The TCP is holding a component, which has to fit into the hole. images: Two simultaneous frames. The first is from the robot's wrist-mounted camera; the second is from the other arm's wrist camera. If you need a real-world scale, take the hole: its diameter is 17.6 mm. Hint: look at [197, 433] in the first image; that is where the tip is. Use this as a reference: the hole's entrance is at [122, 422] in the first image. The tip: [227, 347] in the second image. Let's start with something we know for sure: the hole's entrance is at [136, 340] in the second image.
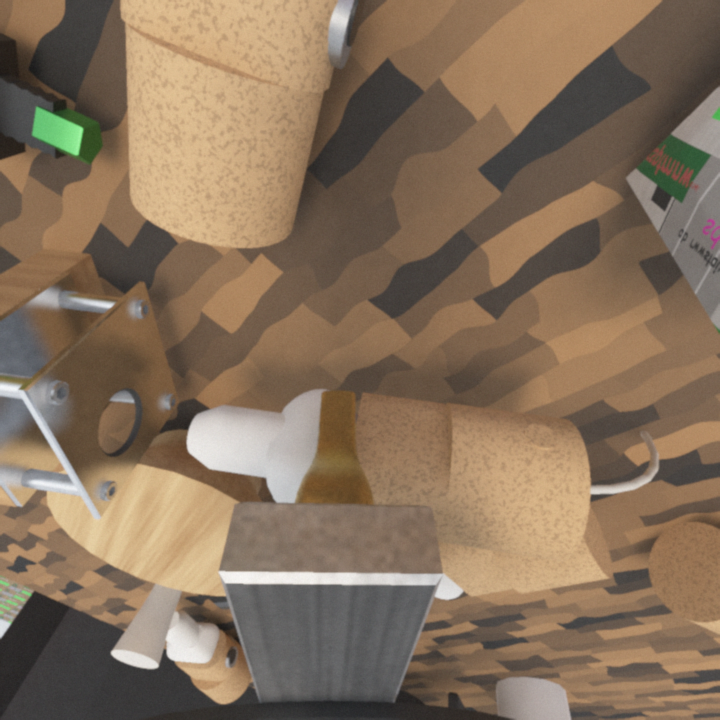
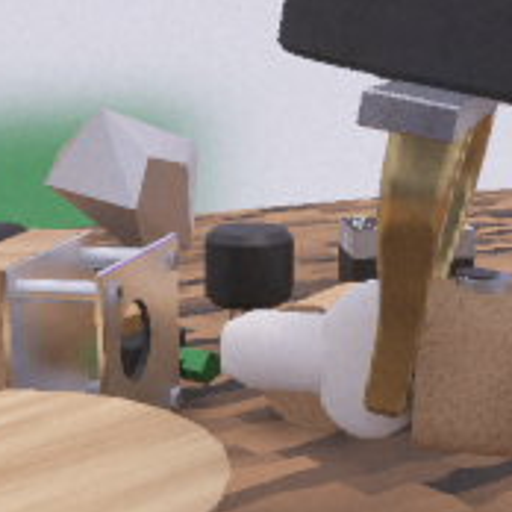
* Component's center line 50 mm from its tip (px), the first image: [378, 460]
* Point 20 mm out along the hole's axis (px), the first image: [191, 432]
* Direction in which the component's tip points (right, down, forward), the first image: [-0.99, -0.13, 0.07]
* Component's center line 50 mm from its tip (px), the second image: [453, 365]
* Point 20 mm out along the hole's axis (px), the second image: [220, 346]
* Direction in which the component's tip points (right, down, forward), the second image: [-0.98, -0.10, 0.17]
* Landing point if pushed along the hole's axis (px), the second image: [136, 340]
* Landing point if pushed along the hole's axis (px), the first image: [122, 422]

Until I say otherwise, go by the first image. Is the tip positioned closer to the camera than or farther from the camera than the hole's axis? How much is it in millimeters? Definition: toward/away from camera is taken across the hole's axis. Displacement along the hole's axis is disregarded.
0.0 mm

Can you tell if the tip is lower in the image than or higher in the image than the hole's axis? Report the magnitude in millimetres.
0.0 mm

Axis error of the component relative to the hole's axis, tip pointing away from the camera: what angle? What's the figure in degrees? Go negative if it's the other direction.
0
